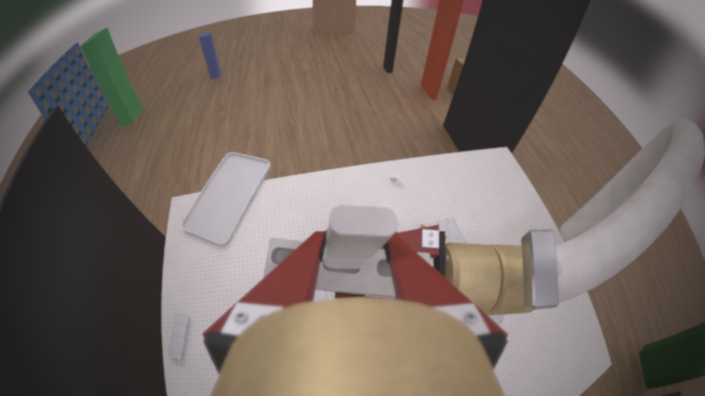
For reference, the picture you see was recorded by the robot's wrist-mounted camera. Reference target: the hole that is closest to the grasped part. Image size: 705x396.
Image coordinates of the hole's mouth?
[341, 263]

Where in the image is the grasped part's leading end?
[344, 259]

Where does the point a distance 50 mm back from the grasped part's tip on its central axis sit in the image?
[353, 241]

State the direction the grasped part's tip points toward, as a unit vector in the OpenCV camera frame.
[-0.13, 0.42, 0.90]

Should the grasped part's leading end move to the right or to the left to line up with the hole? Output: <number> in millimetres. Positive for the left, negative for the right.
+3

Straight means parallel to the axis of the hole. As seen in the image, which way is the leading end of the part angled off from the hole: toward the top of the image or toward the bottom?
bottom

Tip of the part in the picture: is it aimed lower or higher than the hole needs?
lower

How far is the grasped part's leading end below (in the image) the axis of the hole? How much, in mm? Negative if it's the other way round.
0

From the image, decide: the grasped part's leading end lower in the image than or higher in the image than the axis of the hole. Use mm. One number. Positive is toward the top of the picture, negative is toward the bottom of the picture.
0

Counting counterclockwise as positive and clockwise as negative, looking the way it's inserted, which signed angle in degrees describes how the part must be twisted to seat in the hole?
-5.4°

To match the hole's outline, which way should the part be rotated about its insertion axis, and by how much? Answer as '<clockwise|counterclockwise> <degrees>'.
clockwise 5.4

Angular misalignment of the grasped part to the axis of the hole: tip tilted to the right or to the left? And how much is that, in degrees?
left, 7.2 deg
